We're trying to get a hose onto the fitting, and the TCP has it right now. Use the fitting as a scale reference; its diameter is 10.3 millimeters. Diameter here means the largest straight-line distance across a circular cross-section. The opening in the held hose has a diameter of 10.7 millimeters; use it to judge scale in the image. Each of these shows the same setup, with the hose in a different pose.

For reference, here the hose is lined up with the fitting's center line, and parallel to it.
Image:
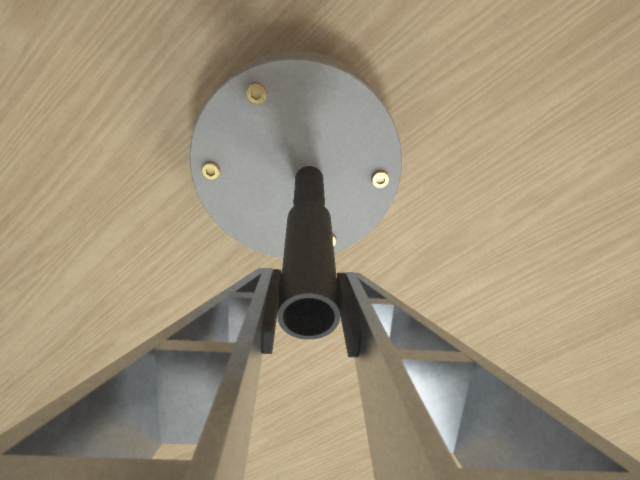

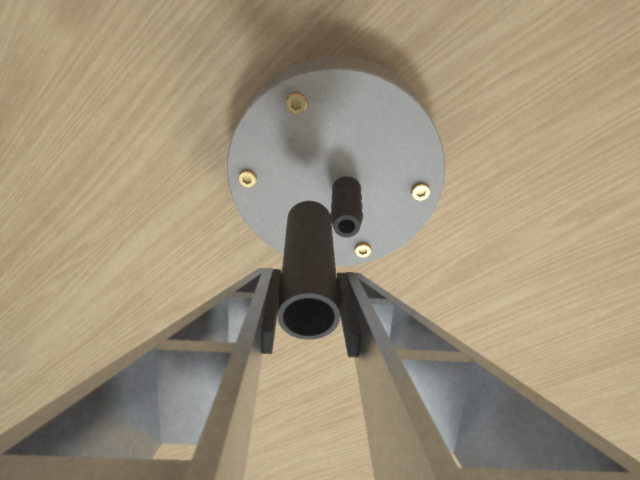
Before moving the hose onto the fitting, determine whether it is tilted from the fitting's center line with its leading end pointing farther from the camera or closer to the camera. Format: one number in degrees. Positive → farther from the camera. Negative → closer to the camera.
3
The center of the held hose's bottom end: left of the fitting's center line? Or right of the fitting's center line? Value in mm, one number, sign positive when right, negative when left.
-11.2
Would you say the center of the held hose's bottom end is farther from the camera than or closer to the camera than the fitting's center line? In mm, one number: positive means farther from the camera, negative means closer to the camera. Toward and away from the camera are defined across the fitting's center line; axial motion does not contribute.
-2.4
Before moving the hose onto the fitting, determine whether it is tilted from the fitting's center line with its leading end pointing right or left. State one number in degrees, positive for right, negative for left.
-4
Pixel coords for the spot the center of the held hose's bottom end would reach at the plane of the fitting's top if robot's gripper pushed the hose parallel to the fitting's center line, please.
(309, 217)

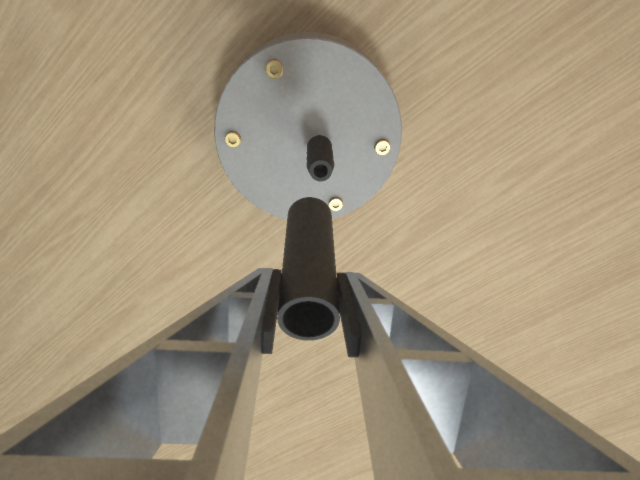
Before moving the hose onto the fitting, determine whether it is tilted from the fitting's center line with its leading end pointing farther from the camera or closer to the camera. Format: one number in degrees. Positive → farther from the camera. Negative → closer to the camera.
-2
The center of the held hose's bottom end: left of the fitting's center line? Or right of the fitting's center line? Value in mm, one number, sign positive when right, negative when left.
-3.9
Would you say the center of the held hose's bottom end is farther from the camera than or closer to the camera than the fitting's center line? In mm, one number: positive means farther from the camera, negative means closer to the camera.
1.3
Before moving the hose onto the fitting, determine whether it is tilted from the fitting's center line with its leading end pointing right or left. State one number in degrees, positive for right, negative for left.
0
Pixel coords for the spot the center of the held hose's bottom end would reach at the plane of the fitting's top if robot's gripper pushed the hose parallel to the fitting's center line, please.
(309, 174)
